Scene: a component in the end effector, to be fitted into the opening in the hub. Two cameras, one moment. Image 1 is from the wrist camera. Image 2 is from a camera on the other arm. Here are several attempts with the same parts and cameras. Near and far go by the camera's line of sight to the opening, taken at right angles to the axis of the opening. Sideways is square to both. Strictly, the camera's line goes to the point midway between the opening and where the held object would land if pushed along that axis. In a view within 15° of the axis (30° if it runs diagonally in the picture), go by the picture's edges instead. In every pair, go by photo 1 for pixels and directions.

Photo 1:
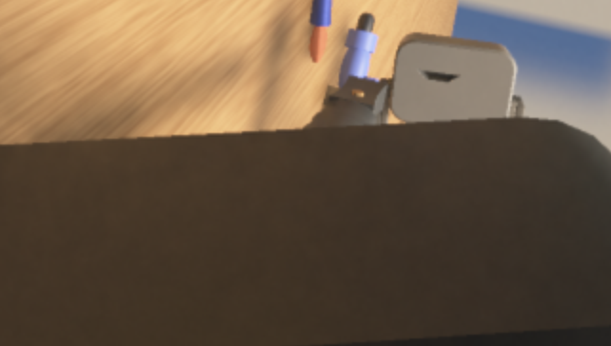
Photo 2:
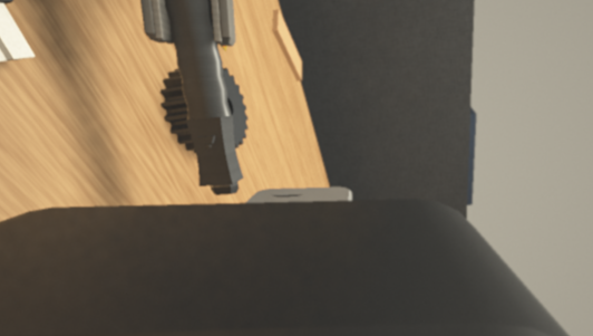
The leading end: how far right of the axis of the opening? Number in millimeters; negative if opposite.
-23.0
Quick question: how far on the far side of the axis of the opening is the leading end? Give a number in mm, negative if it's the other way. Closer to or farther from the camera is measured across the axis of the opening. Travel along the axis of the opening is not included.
+9.1

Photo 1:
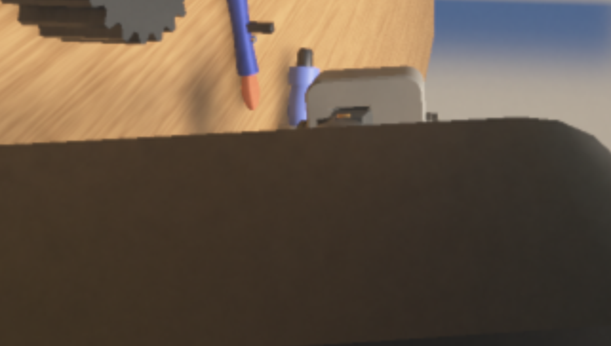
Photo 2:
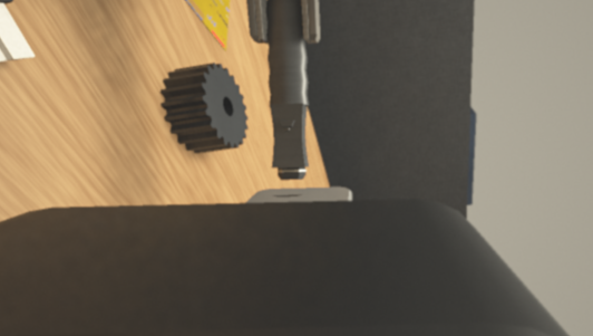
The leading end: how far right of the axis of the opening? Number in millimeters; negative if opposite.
+3.2
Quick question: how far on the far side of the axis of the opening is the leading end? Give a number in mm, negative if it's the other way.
+0.5
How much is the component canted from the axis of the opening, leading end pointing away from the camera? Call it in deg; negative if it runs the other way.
+11
